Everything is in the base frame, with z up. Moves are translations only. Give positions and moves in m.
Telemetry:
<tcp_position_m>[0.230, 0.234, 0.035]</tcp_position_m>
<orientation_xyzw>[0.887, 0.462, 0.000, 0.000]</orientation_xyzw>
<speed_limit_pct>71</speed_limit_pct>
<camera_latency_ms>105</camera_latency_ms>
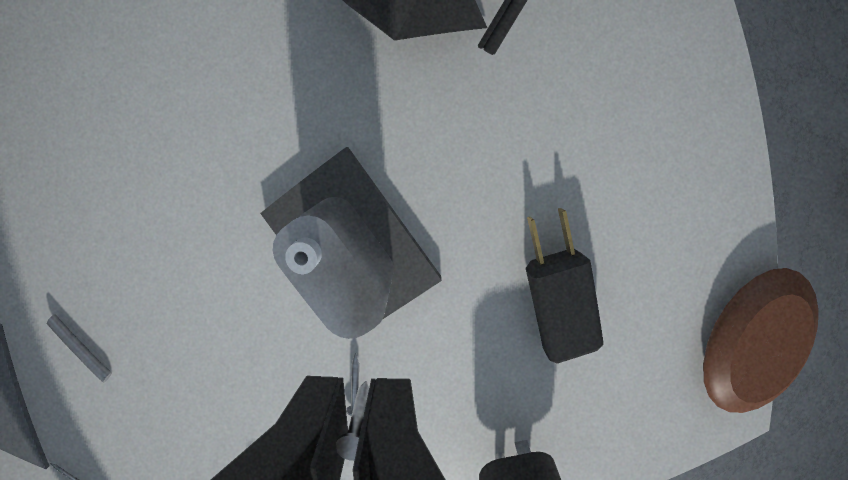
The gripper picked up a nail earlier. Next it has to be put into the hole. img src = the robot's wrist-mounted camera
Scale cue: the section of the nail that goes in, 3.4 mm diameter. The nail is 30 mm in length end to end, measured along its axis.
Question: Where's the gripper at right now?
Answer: [0.230, 0.234, 0.035]
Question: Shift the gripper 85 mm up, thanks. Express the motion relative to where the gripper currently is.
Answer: [0.000, 0.000, 0.085]
